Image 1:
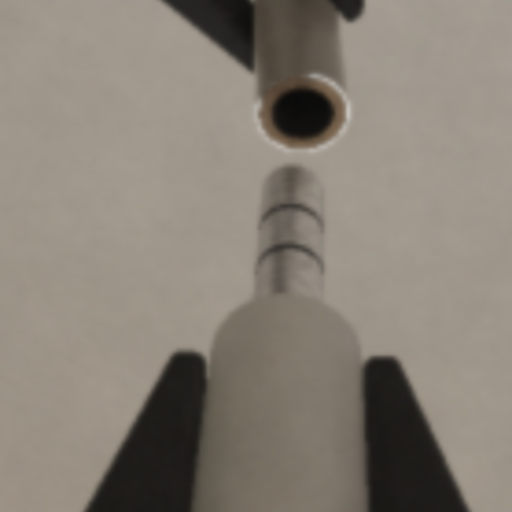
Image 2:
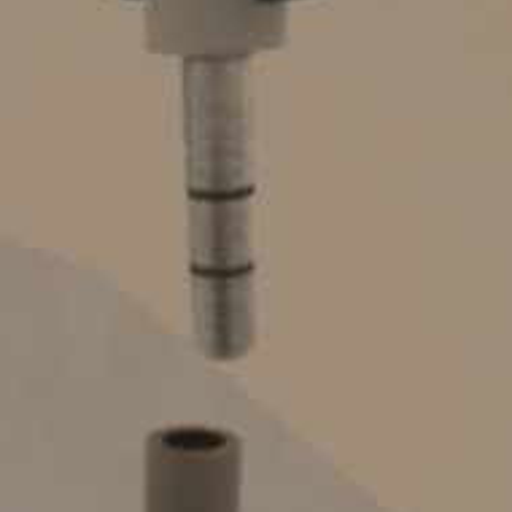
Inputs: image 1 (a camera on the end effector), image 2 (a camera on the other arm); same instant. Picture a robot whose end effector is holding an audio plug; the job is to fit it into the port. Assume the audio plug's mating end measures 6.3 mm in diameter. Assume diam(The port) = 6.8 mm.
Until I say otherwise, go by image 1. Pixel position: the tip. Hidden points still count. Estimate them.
[292, 188]
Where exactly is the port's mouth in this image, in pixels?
[302, 113]
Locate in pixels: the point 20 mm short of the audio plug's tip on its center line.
[288, 294]
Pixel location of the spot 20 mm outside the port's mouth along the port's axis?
[309, 234]
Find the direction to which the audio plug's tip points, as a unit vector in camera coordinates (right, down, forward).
[0.04, -0.40, 0.91]
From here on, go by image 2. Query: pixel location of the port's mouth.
[193, 440]
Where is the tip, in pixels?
[224, 352]
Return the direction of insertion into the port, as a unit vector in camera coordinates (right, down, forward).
[-0.02, 0.96, 0.26]
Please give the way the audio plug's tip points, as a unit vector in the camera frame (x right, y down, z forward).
[0.05, 0.91, 0.41]
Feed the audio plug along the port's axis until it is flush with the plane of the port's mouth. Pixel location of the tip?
[221, 436]
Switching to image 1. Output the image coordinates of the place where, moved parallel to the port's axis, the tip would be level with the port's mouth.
[290, 137]
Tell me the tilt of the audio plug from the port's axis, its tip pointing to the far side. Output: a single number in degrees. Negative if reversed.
10
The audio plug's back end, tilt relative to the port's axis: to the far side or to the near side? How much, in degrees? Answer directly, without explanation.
near side, 10 deg
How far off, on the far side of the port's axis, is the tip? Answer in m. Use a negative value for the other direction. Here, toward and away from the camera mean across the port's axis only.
0.0030
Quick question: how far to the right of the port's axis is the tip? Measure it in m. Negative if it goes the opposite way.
-0.0014
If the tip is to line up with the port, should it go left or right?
right
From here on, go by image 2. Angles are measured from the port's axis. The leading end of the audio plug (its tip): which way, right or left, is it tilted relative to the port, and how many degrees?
Right, 4°
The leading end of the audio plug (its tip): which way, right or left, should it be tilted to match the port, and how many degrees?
Left, 4°
